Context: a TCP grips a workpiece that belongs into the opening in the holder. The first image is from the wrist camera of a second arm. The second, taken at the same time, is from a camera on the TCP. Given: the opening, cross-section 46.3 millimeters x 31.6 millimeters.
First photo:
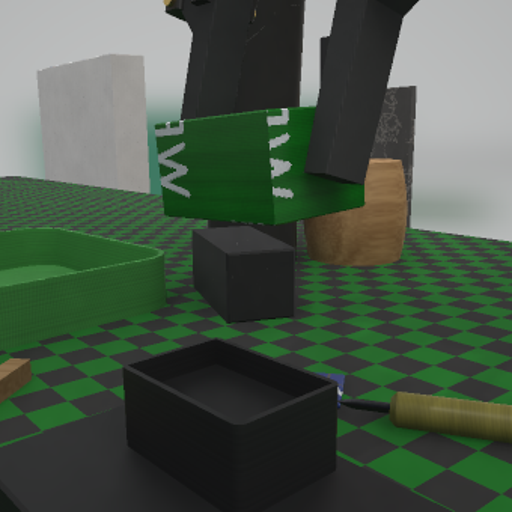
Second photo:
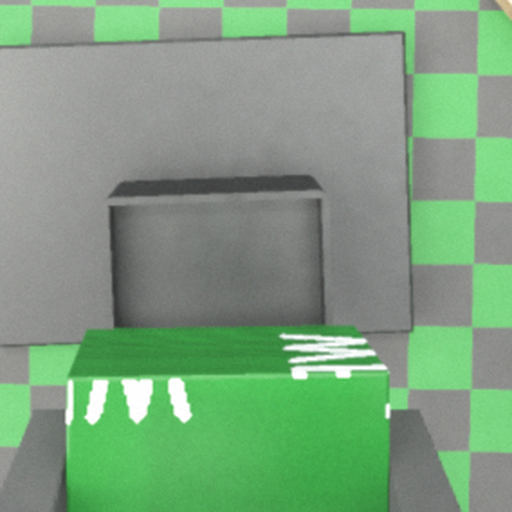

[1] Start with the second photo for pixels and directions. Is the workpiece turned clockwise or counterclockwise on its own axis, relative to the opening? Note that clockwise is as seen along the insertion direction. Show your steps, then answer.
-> Across its leading end, its midline runs from (89, 419) to (351, 414)
Matched to the opening, that would run from (89, 424) to (351, 409)
So it's rolled about 2° clockwise
Answer: Clockwise
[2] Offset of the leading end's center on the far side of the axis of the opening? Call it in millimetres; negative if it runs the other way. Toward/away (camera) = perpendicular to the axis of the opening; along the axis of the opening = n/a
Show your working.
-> The second photo: leading end at (221, 416), opening at (217, 273)
The first photo: leading end at (259, 211), opening at (225, 373)
Let g be the gap along the axis, d the offset away from the second photo's camera, and s the offset to the right in the second photo
s ≈ 1.1 mm
In the second photo it looks 23.4 mm out along the axis: 0.26 g + 0.97 d - 0.01 s = 23.4
In the first photo it looks 41.8 mm out along the axis: 0.93 g + 0.23 d + 0.3 s = 41.8
Solving: g = 41.4 mm, d = 13.0 mm
Answer: 13.0
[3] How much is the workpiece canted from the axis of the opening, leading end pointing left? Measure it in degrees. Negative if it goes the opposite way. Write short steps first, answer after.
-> Leading end at (221, 416)
20 mm back along its center line: (227, 469)
If it were straight, that would be at (221, 477)
The difference has a component of 6.5 px right
At about 6.91 px/mm, that's 6.5 / 6.91 = 0.9 mm
Its rear end leans asin(0.9 / 20) = 3° that way, so its leading end points left
Answer: 3
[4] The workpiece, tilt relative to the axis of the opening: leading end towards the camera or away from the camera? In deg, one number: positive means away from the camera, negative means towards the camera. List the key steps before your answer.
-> If it were straight, the workpiece would be seen about 24° from end-on
It's seen about 21° from end-on
Its rear end leans 24 - 21 = 3° towards the camera, so its leading end points away from the camera
Answer: 3
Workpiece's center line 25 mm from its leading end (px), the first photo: (251, 114)
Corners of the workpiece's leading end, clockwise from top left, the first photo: (166, 216), (248, 201), (362, 206), (275, 225)
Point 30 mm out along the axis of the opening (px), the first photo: (223, 262)
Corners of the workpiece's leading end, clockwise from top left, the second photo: (89, 330), (351, 326), (351, 502), (89, 508)
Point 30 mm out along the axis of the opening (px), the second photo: (216, 317)
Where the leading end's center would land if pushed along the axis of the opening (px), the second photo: (222, 334)
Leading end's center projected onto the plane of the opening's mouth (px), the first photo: (260, 360)
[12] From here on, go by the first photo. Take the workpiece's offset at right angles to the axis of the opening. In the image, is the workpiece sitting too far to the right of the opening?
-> Yes
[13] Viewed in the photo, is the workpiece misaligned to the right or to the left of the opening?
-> Right
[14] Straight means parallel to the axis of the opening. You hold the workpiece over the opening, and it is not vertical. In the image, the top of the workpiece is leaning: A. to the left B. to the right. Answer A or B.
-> A
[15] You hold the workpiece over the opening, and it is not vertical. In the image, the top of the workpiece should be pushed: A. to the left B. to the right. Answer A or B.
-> B
